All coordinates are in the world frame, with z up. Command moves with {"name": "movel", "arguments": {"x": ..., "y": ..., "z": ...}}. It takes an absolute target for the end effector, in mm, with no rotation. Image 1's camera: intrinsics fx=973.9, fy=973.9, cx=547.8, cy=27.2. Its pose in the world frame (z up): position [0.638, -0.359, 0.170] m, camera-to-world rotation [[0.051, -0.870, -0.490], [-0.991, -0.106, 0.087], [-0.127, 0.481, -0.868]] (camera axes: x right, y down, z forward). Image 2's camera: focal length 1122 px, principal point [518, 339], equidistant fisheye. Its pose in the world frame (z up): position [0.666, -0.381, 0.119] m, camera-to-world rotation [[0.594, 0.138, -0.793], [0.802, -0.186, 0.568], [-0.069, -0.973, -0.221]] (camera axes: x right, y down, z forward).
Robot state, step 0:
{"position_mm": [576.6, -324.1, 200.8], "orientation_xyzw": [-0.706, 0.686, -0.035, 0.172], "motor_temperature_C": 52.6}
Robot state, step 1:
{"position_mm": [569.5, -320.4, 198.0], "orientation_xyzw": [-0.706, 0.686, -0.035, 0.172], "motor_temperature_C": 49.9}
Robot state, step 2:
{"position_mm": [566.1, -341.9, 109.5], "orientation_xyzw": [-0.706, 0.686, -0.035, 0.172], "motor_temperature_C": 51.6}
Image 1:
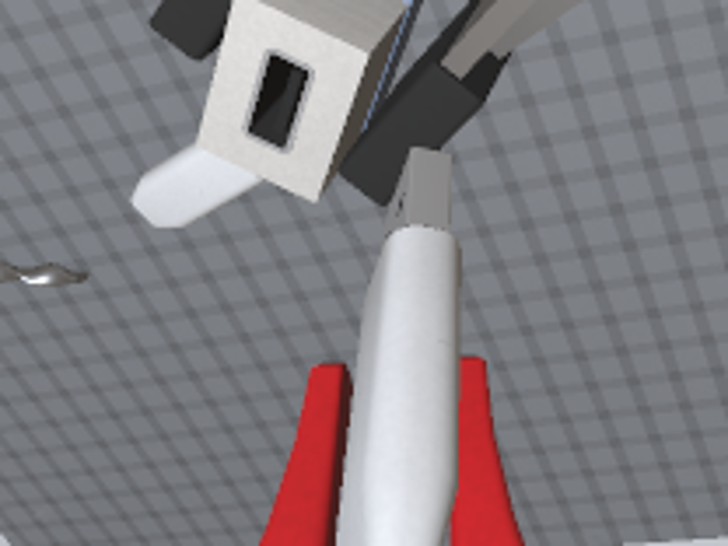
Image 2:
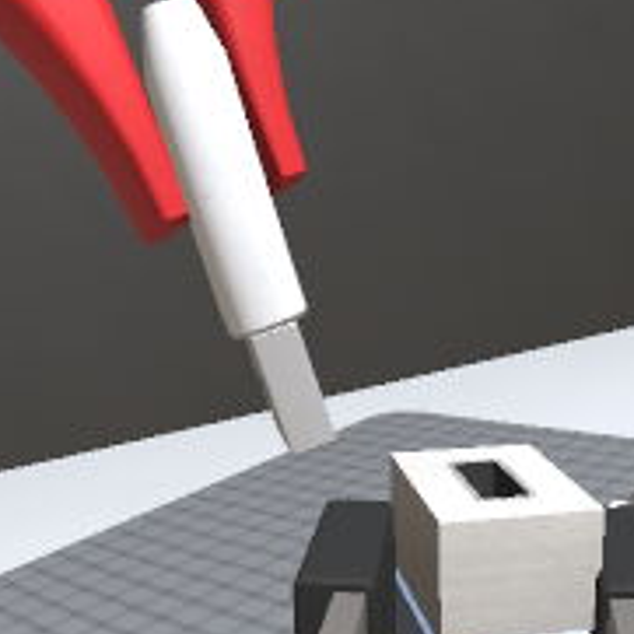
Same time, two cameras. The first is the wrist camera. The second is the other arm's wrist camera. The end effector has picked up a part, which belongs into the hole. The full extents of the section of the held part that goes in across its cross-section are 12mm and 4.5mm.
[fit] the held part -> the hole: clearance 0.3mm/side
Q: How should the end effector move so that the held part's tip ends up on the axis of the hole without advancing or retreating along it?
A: {"name": "movel", "arguments": {"x": 569.1, "y": -322.3, "z": 107.6}}
